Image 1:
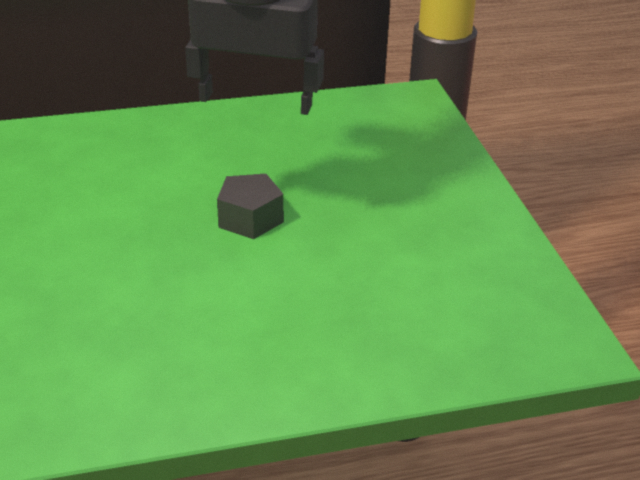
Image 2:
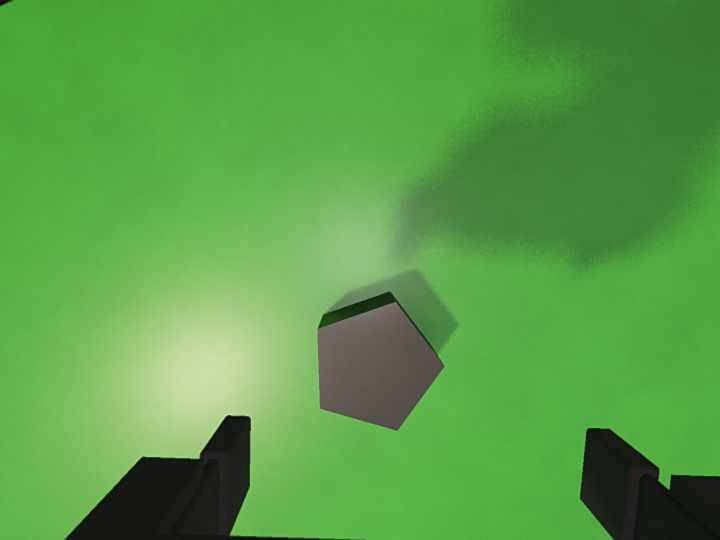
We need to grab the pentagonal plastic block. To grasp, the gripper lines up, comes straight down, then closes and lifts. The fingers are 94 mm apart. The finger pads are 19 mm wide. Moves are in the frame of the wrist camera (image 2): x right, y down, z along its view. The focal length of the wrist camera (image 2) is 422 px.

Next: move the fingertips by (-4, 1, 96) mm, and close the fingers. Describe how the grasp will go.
The fingers miss it, and close on air.

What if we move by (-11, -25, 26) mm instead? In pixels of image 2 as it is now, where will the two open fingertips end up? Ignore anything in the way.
(236, 346) and (509, 356)

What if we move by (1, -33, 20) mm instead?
(268, 325) and (551, 336)
